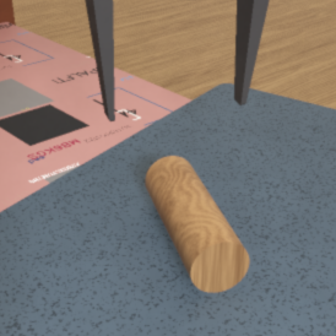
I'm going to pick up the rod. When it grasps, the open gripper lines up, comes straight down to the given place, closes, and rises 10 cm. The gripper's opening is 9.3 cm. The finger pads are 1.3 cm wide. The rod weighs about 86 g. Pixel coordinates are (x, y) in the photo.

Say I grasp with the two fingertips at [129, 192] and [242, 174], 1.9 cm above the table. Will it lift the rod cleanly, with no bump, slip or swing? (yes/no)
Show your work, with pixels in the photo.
Way in: clear.
The fingers overlap it by 2.0 cm from their tips.
Width at the pads: 4.1 cm
Once gripped, the pads press on it about 10° from head-on.
Weight: about 86 g
Center of mass: [192, 218], 4.9 cm horizontally from the middle of where it's gripped
The pads can hold that.
Answer: yes
